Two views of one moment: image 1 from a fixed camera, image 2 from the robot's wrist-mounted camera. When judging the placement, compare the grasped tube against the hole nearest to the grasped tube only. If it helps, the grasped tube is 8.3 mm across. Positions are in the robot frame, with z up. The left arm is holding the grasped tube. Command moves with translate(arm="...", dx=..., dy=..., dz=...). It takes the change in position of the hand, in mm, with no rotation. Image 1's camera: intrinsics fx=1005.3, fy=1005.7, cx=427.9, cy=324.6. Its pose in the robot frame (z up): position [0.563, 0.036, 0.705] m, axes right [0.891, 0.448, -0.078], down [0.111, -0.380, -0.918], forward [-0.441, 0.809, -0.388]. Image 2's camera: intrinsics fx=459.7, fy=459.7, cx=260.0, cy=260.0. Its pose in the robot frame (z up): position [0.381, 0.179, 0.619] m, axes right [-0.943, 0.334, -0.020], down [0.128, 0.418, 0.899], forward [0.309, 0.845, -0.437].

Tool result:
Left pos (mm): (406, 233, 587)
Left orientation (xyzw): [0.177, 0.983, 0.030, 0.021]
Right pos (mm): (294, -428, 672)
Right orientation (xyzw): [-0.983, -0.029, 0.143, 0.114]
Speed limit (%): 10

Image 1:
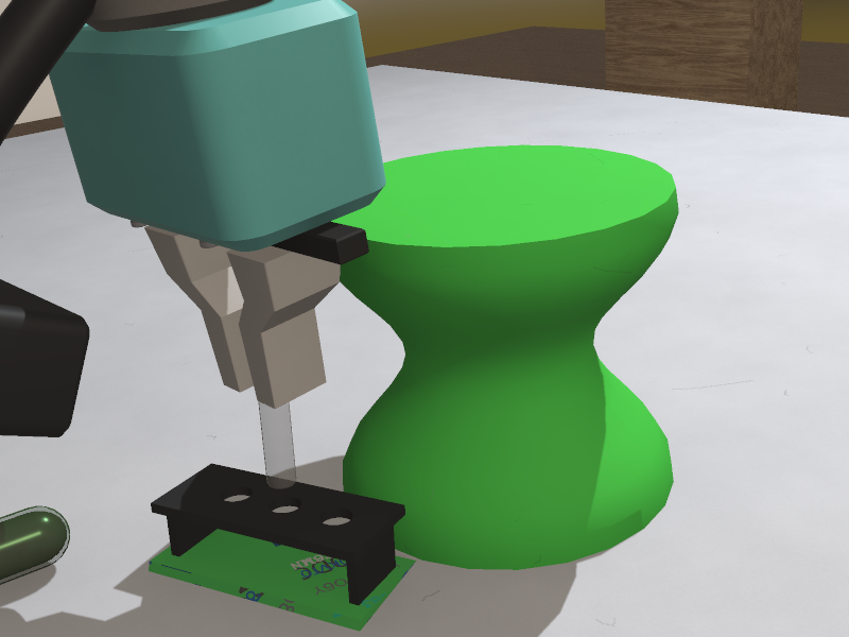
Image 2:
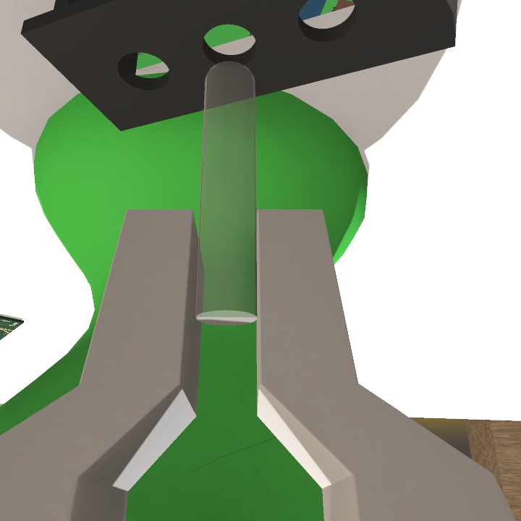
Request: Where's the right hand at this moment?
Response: (294, -428, 672)
